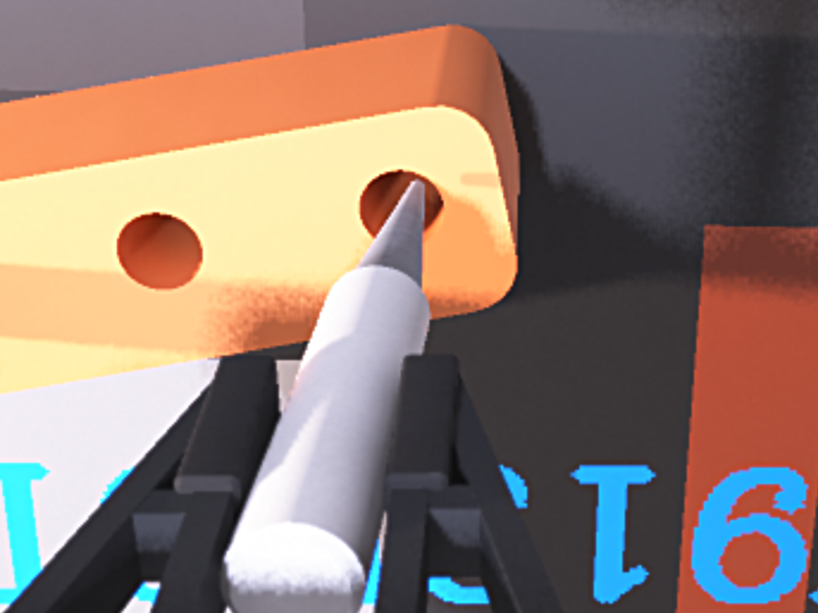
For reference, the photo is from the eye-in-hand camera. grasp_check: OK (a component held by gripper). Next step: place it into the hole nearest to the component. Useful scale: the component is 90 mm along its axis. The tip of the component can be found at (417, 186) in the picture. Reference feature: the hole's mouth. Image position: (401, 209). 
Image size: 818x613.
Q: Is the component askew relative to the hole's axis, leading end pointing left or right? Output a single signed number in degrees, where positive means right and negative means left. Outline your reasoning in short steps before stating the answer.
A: Leading end at (417, 186)
50 mm back along its center line: (364, 357)
If it were straight, that would be at (382, 359)
The difference has a component of 18.6 px left
At about 9.39 px/mm, that's 18.6 / 9.39 = 2.0 mm
Its tail end leans asin(2.0 / 50) = 2° that way, so its leading end points right
Final answer: 2
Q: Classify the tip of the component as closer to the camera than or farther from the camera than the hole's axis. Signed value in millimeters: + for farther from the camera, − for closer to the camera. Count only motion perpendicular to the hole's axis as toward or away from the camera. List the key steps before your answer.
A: Leading end at (417, 186), hole at (401, 209)
Gap along the axis ≈ 3.9 mm
Pushed straight in, it lands at (419, 176)
Its miss has a component of 35.8 px closer to the camera
Scale that way ≈ 6.42 px/mm
Offset = 35.8 / 6.42 = 5.6 mm
Final answer: -5.6
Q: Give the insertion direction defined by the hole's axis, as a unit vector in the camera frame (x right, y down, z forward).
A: [-0.06, -0.37, 0.93]
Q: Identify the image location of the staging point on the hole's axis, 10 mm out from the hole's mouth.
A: (395, 237)
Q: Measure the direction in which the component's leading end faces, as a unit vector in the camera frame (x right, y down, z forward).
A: [-0.02, -0.37, 0.93]
